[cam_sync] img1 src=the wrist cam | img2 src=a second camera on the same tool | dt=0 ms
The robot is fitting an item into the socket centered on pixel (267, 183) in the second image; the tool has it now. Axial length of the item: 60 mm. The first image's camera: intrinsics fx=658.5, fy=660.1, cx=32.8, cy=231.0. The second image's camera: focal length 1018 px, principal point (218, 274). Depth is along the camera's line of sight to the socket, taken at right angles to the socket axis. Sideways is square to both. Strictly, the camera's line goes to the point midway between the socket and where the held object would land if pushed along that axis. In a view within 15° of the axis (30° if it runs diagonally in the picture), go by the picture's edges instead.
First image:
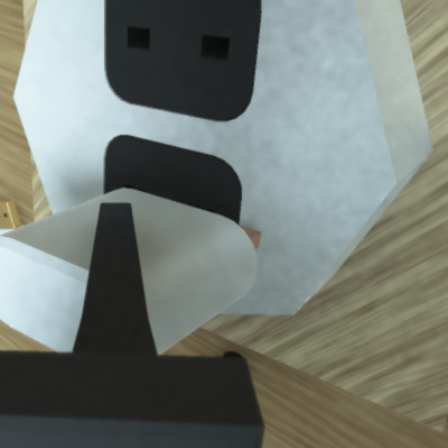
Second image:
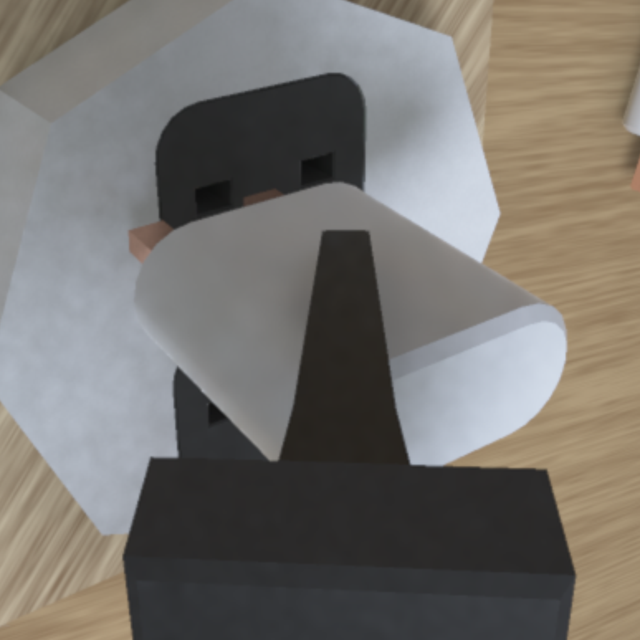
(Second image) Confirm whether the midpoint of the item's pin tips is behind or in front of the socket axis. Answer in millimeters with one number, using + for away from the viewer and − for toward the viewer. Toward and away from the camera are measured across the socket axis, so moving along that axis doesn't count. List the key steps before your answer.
The second image: tip at (202, 218), socket at (267, 183)
The first image: tip at (209, 222), socket at (166, 205)
Let g be the gap along the axis, d the offset away from the second image's camera, and s the offset downward in the second image
s ≈ 10.8 mm
In the second image it looks -6.8 mm out along the axis: 0.63 g + 0.78 d - 0.04 s = -6.8
In the first image it looks 9.4 mm across the axis (down is positive): -0.98 d - 0.18 s = 9.4
Solving: g = 4.2 mm, d = -11.6 mm
So: -11.6
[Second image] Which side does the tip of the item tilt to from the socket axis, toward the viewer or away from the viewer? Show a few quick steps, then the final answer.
Tip at (202, 218)
50 mm back along its center line: (395, 368)
If it were straight, that would be at (396, 342)
The difference has a component of 13.8 px away from the viewer
At about 5.05 px/mm, that's 13.8 / 5.05 = 2.7 mm
Its tail end leans asin(2.7 / 50) = 3° that way, so its tip points toward the viewer
So: toward
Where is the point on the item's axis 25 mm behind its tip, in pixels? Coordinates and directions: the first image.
(152, 252)
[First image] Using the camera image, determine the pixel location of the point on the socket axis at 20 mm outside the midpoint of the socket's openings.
(121, 231)
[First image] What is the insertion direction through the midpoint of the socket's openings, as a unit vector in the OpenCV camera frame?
[0.69, -0.36, 0.63]
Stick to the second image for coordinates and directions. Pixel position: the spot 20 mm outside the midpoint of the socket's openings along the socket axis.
(335, 219)
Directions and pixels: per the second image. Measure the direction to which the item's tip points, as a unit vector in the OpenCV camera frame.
[-0.52, -0.44, 0.74]
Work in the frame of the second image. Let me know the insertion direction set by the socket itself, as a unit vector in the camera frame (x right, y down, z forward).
[-0.51, -0.37, 0.78]
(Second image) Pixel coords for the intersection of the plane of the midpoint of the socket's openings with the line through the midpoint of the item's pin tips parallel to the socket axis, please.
(190, 210)
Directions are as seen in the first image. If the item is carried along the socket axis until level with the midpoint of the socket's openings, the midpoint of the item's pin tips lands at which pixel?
(217, 217)
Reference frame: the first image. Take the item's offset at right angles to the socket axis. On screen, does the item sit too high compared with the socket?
No
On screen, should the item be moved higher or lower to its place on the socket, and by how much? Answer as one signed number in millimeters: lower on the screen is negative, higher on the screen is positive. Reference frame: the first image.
+9.9 mm
